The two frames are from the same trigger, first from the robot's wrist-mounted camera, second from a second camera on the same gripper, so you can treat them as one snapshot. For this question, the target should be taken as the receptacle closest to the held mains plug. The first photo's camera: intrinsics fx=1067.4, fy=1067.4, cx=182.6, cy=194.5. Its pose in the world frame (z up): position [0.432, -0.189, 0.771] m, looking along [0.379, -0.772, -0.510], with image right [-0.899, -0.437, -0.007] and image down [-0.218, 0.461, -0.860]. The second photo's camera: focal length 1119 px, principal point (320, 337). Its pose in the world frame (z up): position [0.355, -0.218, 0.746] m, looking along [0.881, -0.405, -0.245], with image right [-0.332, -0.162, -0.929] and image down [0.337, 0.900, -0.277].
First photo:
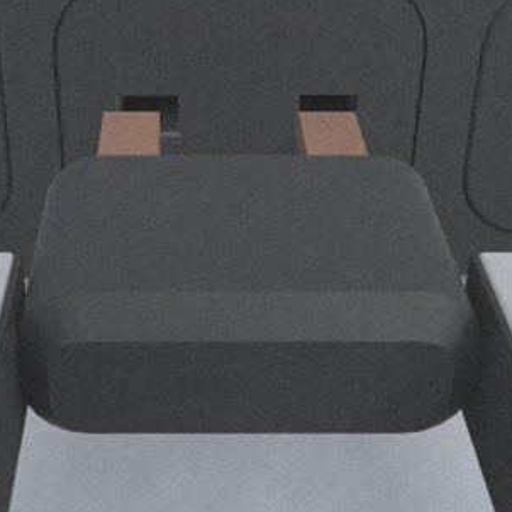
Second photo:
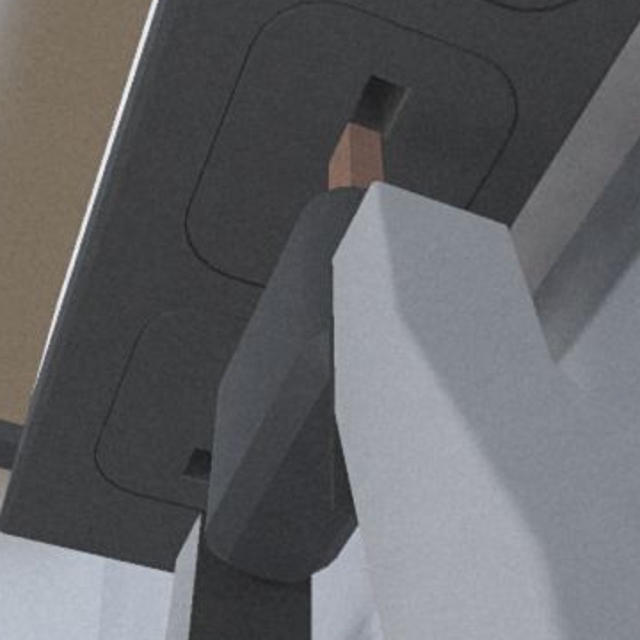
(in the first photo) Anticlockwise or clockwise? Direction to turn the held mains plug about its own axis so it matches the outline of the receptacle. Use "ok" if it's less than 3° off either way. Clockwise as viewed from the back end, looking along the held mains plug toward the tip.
ok
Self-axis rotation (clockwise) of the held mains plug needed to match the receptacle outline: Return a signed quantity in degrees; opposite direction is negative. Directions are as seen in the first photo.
0
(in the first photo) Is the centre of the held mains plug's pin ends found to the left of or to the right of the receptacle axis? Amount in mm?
Left, 1.3 mm
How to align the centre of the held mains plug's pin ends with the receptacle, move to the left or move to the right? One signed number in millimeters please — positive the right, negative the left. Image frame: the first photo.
+1.3
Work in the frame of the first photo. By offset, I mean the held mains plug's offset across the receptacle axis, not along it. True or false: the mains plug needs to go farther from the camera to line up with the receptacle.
True
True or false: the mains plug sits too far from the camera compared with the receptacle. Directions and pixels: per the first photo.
False
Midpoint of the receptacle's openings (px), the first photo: (238, 115)
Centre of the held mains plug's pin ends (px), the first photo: (228, 126)
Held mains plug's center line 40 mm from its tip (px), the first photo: (246, 347)
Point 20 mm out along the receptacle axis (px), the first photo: (246, 198)
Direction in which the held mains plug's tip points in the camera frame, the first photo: [0.00, -0.51, 0.86]
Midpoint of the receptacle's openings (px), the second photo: (344, 175)
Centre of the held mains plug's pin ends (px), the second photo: (319, 215)
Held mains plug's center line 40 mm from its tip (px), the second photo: (319, 447)
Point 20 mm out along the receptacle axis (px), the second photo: (347, 267)
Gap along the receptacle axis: 8.8 mm
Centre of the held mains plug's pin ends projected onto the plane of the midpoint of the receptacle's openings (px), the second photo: (319, 177)
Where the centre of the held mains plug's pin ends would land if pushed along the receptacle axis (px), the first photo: (226, 93)
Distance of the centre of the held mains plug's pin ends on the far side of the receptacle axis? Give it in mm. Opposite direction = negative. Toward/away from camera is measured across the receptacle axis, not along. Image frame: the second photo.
+0.3
